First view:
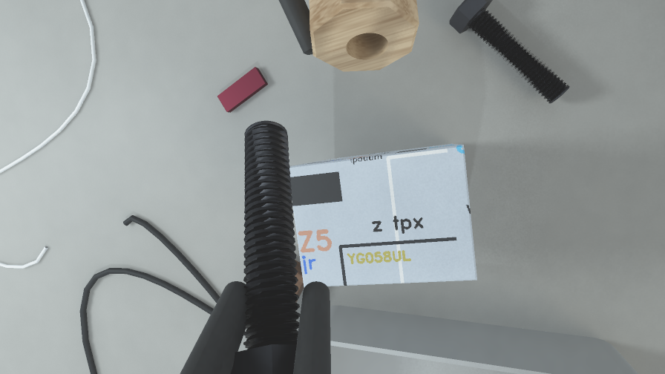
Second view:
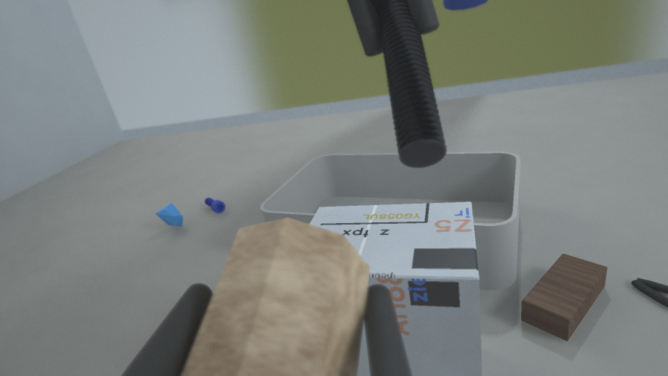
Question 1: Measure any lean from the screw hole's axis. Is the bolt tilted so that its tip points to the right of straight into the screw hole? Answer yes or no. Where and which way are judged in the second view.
yes
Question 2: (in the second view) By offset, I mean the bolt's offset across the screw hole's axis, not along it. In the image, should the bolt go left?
Yes
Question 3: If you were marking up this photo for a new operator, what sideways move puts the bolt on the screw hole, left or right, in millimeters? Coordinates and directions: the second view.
Left, 25.3 mm
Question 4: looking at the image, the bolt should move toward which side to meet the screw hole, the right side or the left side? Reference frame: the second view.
the left side
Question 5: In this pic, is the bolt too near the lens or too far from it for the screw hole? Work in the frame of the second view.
Too near
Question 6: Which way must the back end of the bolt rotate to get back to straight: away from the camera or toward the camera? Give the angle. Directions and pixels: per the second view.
Away from the camera, 10°
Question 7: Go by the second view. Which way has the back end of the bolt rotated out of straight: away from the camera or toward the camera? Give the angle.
Toward the camera, 10°
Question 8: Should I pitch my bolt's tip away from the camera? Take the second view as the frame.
No.
